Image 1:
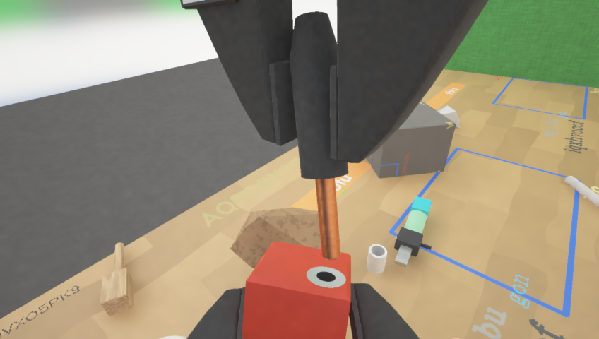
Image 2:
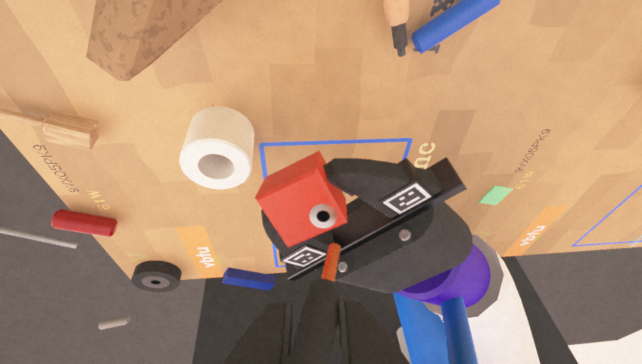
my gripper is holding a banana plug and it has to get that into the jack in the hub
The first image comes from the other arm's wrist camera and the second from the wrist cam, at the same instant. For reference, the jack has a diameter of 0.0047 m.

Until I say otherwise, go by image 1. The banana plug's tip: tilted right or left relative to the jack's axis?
Right

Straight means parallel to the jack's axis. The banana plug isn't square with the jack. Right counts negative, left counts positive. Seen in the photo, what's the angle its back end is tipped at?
11°

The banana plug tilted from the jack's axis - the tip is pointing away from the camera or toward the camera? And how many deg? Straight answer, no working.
Away, 2°

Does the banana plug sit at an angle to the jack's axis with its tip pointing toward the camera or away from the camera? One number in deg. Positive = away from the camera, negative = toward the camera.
2

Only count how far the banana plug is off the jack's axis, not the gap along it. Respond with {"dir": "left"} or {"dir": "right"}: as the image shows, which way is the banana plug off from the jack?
{"dir": "right"}

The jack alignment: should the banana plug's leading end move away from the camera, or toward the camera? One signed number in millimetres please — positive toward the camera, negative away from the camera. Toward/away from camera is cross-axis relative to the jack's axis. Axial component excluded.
-7.5

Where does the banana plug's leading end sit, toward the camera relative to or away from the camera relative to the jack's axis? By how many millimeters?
Toward, 7.5 mm
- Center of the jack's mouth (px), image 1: (326, 276)
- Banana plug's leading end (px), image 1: (331, 257)
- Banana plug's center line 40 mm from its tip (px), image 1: (315, 60)
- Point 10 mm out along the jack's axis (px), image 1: (330, 237)
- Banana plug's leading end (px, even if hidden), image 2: (335, 246)
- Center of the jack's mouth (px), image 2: (323, 216)
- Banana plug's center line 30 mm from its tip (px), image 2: (316, 330)
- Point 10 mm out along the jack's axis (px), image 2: (322, 232)
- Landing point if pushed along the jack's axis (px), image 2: (335, 231)
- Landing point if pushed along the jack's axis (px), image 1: (326, 294)

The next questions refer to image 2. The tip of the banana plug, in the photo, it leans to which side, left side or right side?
right

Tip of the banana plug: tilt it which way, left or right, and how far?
8° to the left
